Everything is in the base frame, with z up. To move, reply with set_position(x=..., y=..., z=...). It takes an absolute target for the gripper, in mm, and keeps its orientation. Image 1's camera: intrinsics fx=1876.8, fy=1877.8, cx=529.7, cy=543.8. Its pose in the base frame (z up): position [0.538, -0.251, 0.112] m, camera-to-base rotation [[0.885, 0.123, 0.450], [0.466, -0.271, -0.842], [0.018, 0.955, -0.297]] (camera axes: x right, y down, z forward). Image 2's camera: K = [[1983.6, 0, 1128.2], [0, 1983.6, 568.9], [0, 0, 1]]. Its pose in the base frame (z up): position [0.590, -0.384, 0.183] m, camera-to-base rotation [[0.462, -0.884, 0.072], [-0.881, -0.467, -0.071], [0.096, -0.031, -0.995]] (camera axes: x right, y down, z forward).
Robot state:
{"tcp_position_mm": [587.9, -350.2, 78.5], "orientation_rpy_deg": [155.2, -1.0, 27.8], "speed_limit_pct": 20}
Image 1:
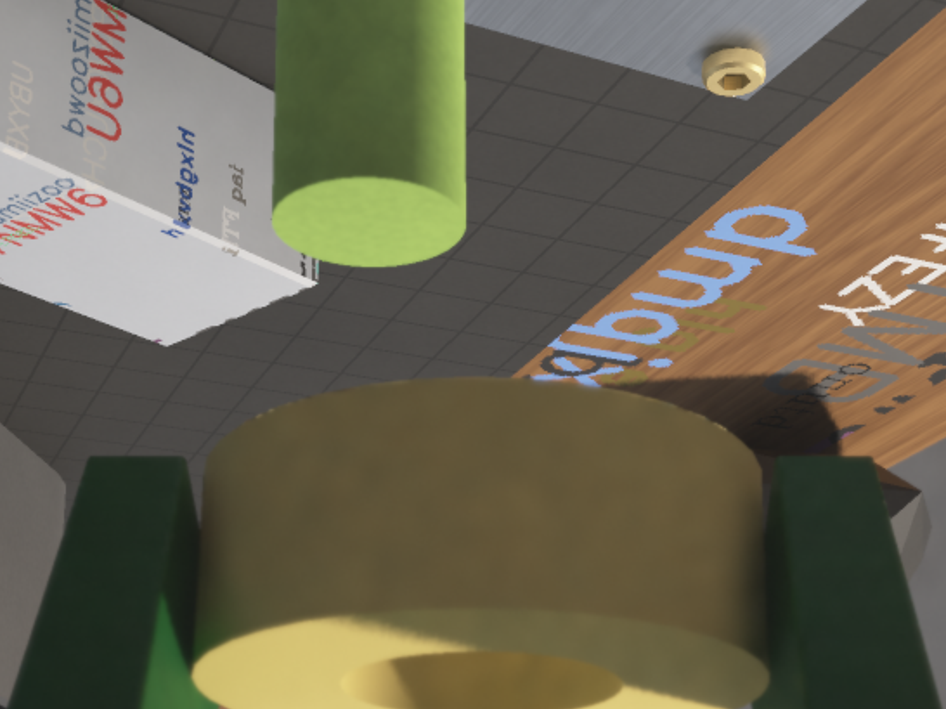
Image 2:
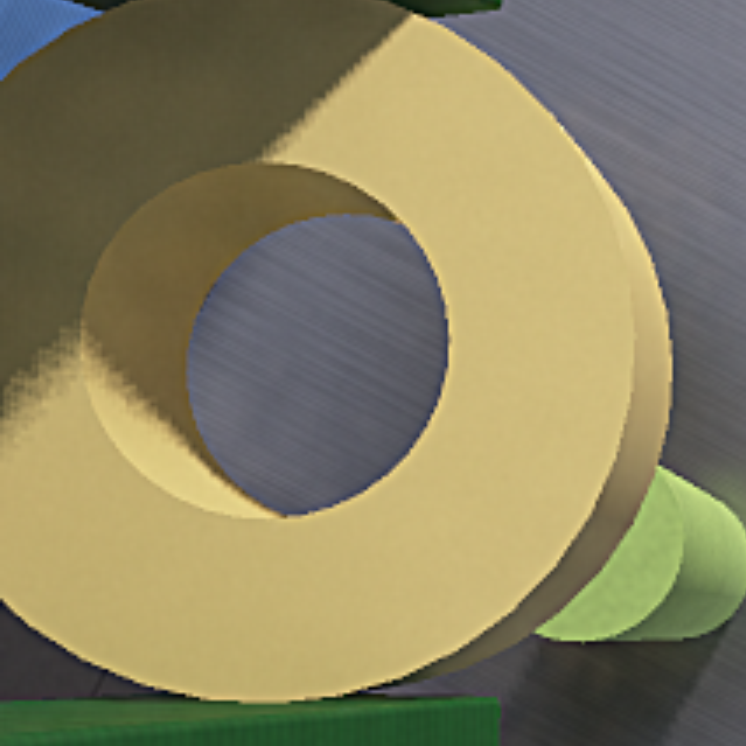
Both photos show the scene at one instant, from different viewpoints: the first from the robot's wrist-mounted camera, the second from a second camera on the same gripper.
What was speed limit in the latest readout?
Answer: 20%
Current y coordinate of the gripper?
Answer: -350.2 mm
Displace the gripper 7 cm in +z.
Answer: set_position(x=587.9, y=-350.2, z=148.5)
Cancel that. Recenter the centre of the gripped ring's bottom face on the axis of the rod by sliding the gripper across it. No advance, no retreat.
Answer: set_position(x=584.7, y=-361.2, z=78.5)
